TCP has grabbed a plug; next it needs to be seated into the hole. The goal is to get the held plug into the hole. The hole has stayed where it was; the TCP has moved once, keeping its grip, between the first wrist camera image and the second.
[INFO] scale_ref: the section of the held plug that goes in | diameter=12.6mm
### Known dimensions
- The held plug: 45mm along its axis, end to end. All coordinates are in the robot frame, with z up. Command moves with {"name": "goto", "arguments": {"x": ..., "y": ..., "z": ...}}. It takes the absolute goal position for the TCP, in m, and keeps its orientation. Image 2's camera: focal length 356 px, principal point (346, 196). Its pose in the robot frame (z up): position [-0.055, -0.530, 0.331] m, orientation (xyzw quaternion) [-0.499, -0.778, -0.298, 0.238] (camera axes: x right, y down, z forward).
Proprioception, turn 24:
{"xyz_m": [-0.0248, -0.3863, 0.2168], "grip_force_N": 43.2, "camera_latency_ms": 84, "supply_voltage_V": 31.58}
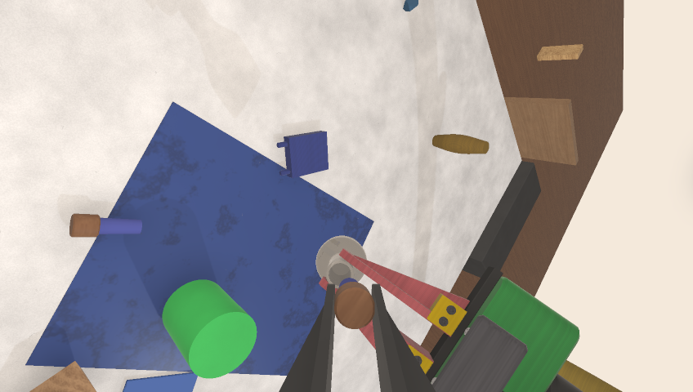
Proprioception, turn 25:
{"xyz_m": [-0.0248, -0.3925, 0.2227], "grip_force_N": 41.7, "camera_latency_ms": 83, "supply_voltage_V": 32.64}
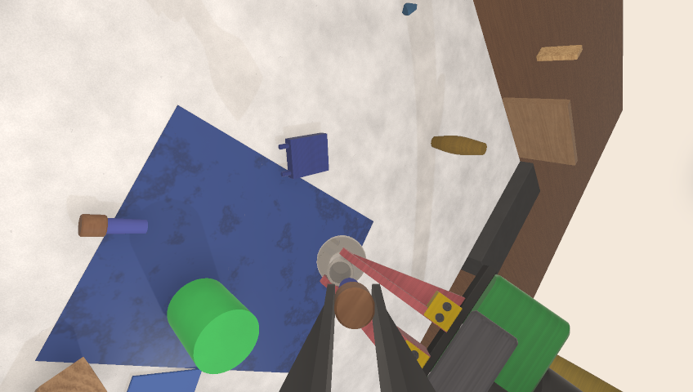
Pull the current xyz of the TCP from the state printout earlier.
[-0.0248, -0.3925, 0.2227]
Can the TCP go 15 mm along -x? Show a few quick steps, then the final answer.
Now at [-0.0248, -0.3925, 0.2227]
Move by [-0.0150, 0.0000, 0.0000]
x: -0.0248 - 0.0150 = -0.0398
y: -0.3925 + 0.0000 = -0.3925
z: 0.2227 + 0.0000 = 0.2227
=> {"name": "goto", "arguments": {"x": -0.0398, "y": -0.3925, "z": 0.2227}}
